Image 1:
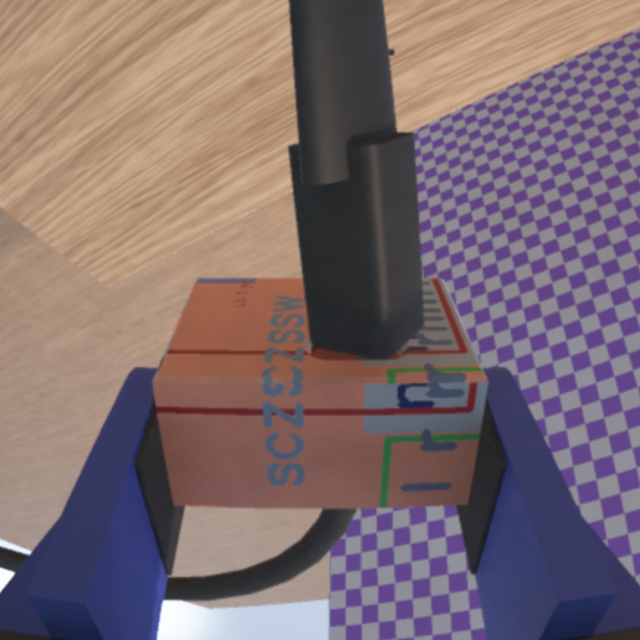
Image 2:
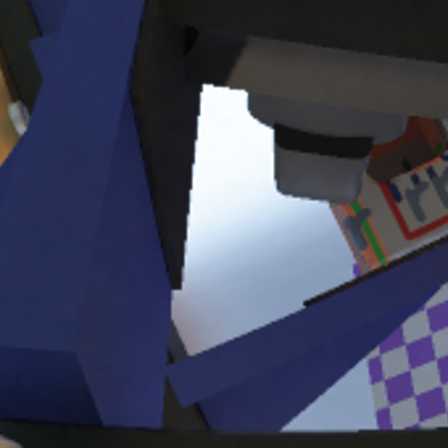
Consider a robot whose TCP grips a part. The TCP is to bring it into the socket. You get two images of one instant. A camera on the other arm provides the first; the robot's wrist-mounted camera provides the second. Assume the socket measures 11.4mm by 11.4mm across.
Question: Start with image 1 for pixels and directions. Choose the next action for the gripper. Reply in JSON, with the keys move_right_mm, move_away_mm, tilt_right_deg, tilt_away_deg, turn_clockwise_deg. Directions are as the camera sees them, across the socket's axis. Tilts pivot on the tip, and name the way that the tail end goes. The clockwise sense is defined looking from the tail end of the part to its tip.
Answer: {"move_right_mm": -1.5, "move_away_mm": 10.3, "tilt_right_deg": 6, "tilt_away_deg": -4, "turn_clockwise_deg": -33}

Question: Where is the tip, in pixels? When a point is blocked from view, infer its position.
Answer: (368, 335)

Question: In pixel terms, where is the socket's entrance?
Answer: (355, 335)

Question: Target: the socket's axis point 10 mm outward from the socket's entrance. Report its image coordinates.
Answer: (357, 261)

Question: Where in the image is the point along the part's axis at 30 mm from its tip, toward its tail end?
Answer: (344, 50)

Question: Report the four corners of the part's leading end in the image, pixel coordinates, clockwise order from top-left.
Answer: (307, 346), (352, 313), (426, 324), (386, 361)

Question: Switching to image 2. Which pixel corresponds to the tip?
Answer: (321, 161)

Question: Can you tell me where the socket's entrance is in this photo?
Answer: (395, 127)

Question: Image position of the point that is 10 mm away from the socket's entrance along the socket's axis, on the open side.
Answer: (400, 113)

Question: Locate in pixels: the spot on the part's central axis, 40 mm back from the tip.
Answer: (334, 42)

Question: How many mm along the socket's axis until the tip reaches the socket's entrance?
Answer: 5.6 mm

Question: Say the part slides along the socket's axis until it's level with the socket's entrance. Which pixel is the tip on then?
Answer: (321, 167)

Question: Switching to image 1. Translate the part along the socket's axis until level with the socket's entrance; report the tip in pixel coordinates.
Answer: (366, 378)
